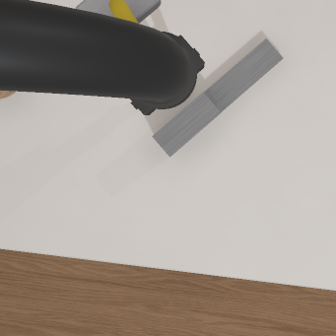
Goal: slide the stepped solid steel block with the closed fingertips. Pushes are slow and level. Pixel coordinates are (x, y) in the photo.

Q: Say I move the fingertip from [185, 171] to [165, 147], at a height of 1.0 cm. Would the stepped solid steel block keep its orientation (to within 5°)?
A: No
